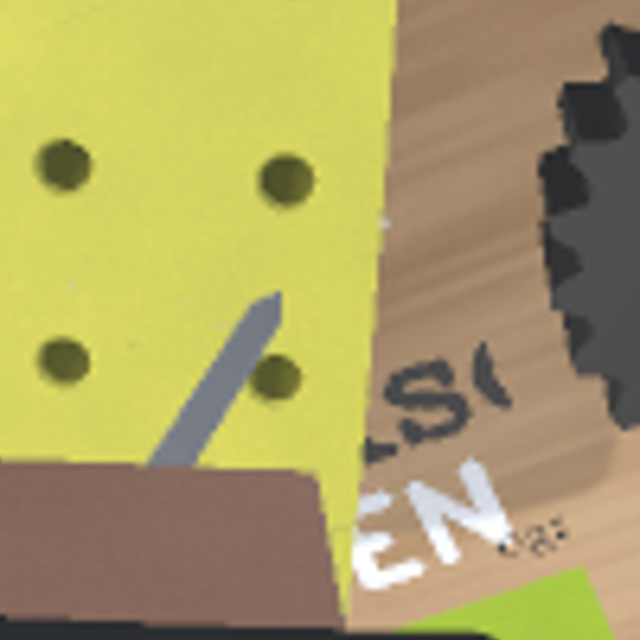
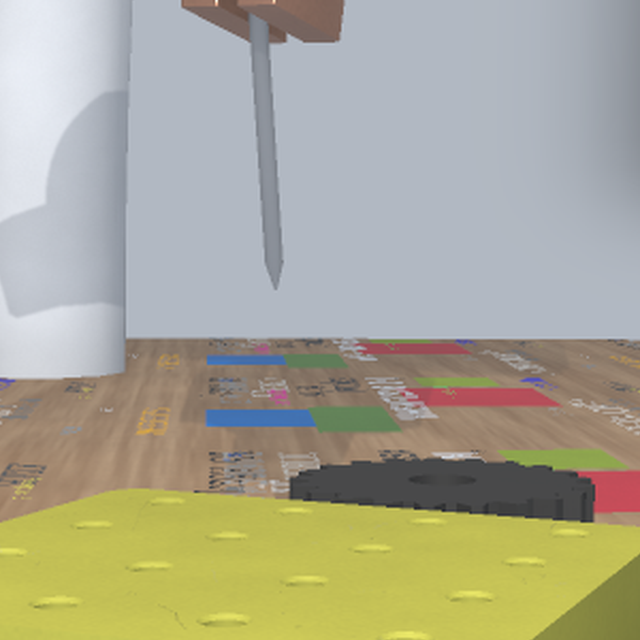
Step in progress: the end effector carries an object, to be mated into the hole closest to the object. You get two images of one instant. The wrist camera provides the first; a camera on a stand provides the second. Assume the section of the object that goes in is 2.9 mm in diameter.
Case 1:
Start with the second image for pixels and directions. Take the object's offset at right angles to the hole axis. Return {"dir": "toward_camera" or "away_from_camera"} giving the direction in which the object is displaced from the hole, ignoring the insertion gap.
{"dir": "away_from_camera"}
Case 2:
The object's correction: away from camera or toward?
Toward the camera.
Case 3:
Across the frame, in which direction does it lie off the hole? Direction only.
left
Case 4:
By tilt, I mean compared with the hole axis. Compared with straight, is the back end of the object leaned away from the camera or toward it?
Toward the camera
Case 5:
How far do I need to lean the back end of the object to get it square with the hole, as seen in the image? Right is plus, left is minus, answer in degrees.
4°
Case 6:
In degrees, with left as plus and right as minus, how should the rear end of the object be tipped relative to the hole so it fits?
-4°
